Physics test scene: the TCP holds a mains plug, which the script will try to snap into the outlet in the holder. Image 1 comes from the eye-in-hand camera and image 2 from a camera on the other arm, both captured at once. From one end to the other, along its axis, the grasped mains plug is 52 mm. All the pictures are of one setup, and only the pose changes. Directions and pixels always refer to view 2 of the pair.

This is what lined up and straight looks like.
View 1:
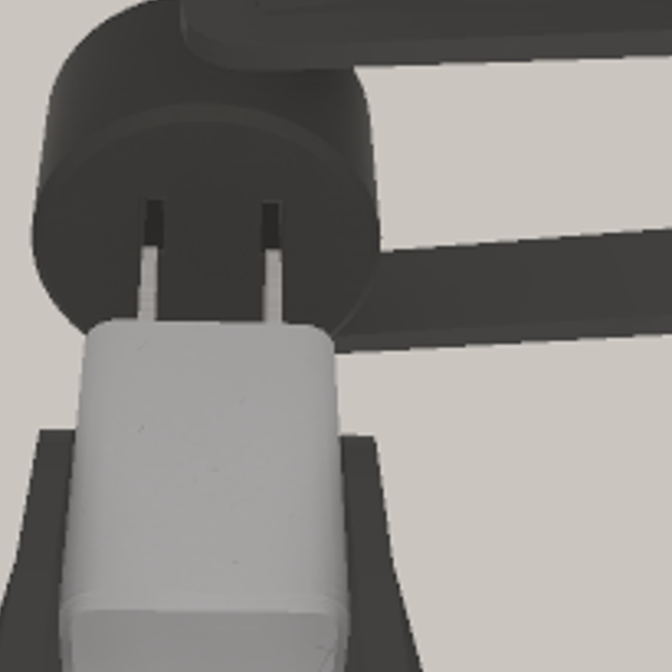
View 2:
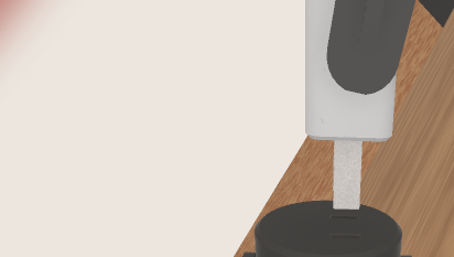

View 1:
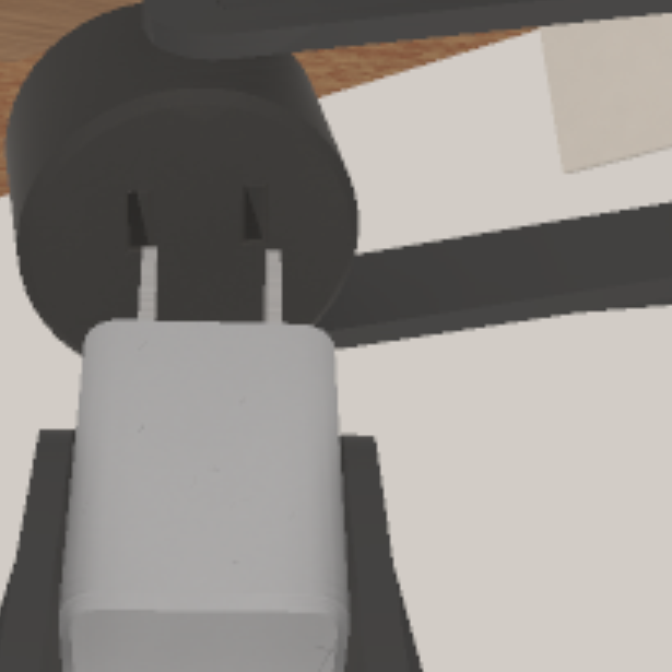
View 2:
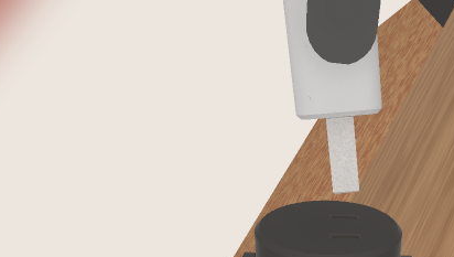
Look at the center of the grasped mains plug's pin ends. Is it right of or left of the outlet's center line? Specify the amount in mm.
0 mm
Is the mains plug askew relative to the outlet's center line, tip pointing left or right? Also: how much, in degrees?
Right, 7°
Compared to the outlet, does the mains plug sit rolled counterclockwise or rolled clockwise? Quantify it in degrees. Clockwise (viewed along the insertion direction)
0°
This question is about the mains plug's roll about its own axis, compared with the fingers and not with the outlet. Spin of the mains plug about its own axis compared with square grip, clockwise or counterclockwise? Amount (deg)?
0°
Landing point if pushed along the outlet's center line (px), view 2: [344, 225]

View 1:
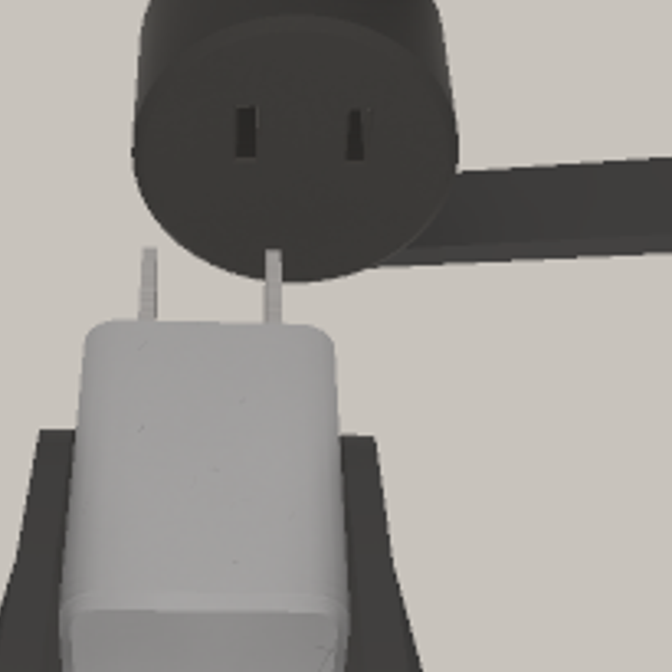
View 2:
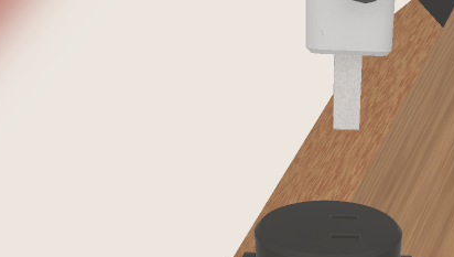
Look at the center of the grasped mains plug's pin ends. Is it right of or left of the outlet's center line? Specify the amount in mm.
Left, 1 mm
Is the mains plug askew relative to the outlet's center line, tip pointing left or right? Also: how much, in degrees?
0°
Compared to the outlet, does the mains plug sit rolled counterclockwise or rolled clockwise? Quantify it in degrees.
0°
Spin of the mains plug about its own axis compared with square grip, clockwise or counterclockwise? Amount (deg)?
0°
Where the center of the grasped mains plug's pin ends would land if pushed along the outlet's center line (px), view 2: [342, 211]

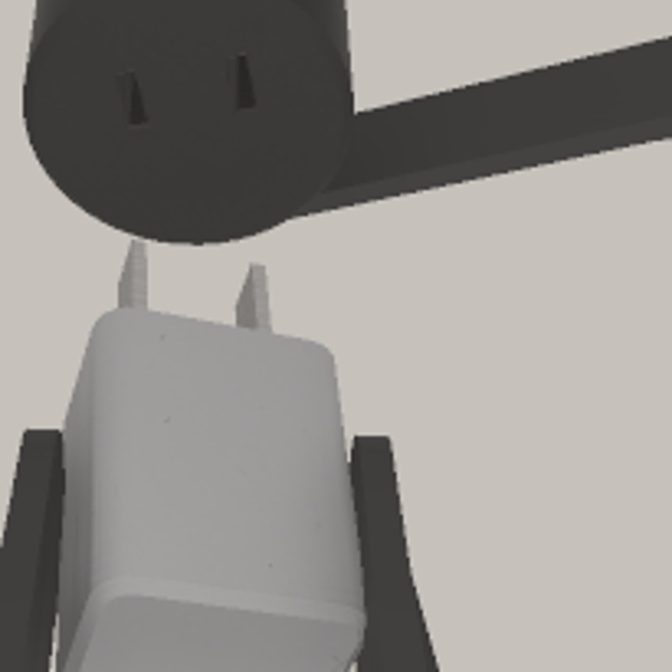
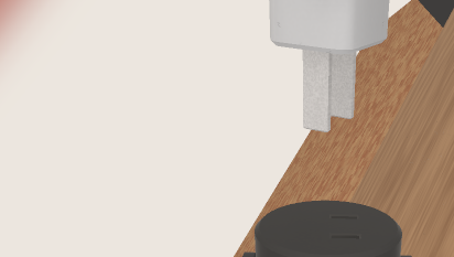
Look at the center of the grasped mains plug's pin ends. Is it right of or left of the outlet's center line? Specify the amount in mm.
Left, 4 mm
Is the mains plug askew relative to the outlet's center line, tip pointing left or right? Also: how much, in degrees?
0°
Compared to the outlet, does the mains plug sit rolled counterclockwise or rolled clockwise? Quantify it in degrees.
Clockwise, 27°
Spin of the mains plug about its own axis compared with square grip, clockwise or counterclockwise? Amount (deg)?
Clockwise, 14°
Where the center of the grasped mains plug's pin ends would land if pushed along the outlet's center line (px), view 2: [327, 225]

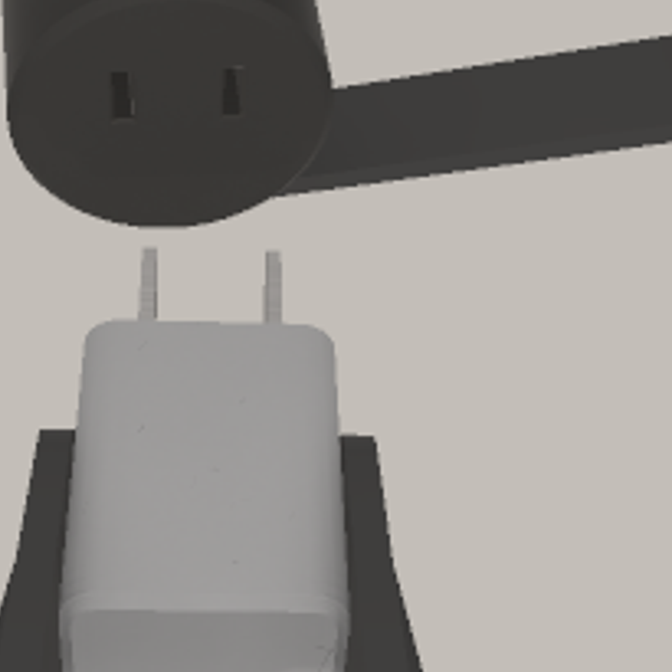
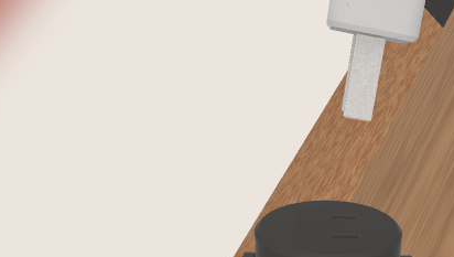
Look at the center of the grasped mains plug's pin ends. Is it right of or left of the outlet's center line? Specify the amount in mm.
Right, 2 mm
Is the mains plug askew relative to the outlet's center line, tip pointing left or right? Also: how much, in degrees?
Left, 8°
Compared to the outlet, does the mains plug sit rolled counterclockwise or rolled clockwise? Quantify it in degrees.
0°
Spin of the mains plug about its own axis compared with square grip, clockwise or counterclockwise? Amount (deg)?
0°
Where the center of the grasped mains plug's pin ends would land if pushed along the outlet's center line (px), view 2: [351, 227]
